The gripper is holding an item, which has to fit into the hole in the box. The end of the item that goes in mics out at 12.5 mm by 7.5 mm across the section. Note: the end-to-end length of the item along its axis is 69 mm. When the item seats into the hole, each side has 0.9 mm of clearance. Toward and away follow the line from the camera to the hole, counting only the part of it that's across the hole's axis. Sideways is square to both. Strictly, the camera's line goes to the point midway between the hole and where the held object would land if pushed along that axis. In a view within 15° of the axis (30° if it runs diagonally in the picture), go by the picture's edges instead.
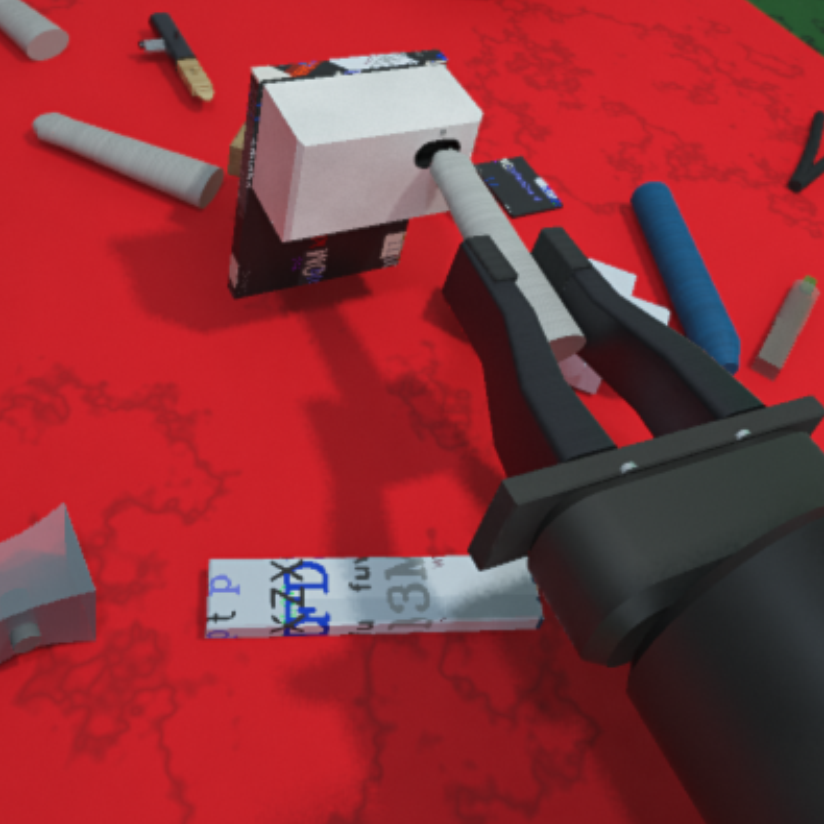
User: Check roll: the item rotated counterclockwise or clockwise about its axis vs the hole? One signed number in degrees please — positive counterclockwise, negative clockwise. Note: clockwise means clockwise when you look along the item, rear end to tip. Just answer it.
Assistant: +1
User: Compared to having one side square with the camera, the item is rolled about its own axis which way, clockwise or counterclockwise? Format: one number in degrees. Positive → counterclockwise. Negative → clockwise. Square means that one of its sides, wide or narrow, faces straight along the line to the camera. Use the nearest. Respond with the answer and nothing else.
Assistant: -34
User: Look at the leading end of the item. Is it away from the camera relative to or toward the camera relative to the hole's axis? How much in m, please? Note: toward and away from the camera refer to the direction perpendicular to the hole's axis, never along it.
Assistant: Away, 0.0010 m
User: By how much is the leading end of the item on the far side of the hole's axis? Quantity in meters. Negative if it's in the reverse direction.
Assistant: +0.0010
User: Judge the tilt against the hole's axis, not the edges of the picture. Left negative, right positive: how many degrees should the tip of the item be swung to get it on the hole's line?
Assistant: -6°
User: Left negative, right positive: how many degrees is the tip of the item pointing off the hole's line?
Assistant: 6°
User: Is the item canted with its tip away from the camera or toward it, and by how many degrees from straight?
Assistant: Tip toward the camera, 5°
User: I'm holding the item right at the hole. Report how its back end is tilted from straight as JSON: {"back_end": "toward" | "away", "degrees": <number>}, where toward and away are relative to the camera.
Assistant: {"back_end": "away", "degrees": 5}
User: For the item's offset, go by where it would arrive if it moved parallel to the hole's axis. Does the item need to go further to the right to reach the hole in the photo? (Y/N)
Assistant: N
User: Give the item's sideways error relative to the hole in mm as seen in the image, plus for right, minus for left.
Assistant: +1.2 mm
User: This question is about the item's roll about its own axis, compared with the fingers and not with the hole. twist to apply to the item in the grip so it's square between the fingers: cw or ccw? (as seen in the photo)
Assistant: cw
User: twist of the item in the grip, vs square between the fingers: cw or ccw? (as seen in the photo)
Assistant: ccw
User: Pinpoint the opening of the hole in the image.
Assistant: [437, 153]
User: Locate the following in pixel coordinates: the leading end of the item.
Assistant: [443, 155]
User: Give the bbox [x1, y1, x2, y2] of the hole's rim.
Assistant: [415, 139, 459, 167]
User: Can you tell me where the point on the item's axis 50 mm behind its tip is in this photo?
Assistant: [521, 292]
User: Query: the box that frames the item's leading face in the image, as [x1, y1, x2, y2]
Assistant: [432, 149, 454, 160]
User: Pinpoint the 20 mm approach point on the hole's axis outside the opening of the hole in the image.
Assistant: [470, 198]
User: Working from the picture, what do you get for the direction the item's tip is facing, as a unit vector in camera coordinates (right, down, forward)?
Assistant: [-0.40, -0.72, 0.57]
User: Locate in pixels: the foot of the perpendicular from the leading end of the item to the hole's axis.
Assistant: [439, 155]
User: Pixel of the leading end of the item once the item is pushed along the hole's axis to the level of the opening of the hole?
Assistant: [442, 152]
